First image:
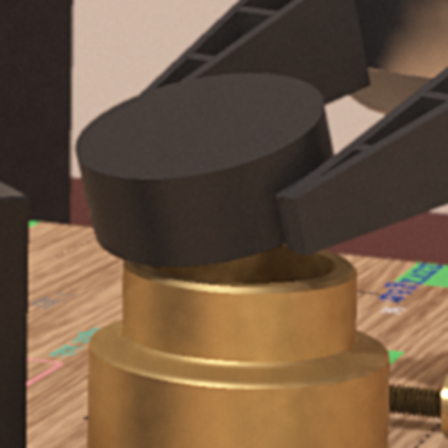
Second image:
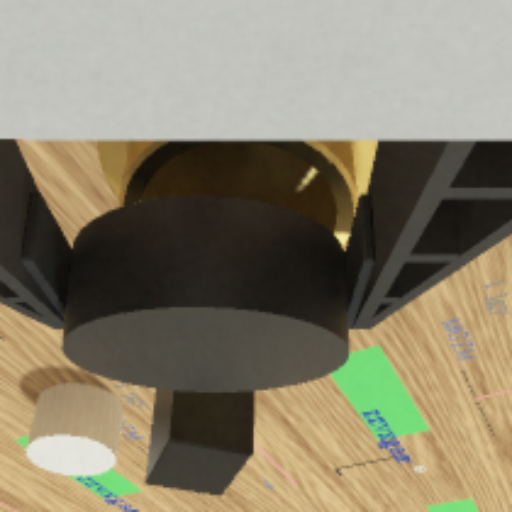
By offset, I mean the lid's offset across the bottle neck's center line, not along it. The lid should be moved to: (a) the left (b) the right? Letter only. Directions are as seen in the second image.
b

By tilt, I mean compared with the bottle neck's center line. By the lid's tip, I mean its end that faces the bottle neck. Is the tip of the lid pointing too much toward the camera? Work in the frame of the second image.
Yes

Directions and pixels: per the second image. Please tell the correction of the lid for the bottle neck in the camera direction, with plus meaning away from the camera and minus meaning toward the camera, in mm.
-1.9 mm

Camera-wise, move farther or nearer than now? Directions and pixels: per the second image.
Nearer

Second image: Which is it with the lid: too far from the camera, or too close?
Too far from the camera, 1.9 mm.
